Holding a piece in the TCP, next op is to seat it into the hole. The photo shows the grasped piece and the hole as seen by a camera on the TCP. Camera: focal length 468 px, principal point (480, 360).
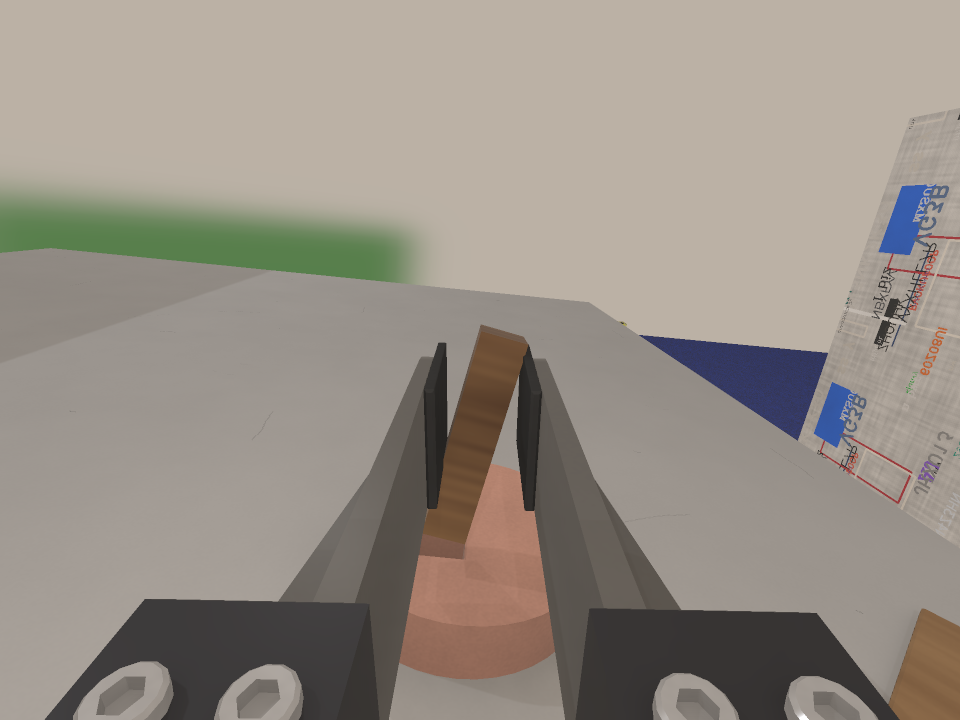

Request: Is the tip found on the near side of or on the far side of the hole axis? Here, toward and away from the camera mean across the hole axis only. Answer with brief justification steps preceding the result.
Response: Tip at (444, 526), hole at (442, 539)
Gap along the axis ≈ 7.1 mm
Pushed straight in, it lands at (442, 552)
Its miss has a component of 12.7 px to the near side
Scale that way ≈ 2.94 px/mm
Offset = 12.7 / 2.94 = 4.3 mm
Final answer: near side
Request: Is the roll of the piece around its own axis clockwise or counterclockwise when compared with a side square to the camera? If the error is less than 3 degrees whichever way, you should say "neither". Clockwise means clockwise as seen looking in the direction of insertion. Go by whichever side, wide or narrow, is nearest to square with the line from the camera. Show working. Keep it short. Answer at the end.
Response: Across its tip, its midline runs from (424, 521) to (465, 531)
Square to the camera, that would run from (424, 519) to (465, 532)
So it's rolled about 6° counterclockwise
Final answer: counterclockwise
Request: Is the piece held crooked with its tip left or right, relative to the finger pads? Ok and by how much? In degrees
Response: left, 15 degrees
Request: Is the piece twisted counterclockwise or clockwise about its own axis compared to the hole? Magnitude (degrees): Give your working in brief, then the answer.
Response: Across its tip, its midline runs from (424, 521) to (465, 531)
Matched to the hole, that would run from (424, 521) to (465, 531)
So it's rolled about 0°
Final answer: 0 degrees
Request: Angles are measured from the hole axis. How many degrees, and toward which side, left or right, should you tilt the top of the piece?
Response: 10 degrees, left
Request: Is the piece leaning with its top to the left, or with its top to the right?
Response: Top to the right
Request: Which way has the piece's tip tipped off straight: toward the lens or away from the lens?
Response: Toward the lens, by 5°.
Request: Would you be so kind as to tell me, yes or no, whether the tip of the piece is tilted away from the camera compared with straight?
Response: No
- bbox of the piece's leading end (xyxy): [421, 509, 465, 544]
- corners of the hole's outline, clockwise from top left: (422, 523), (466, 527), (464, 558), (416, 553)
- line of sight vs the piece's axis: 58 degrees
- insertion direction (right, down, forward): [-0.11, 0.95, 0.30]
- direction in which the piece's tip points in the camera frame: [-0.28, 0.94, 0.20]
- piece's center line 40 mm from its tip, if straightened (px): (462, 356)
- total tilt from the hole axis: 11 degrees
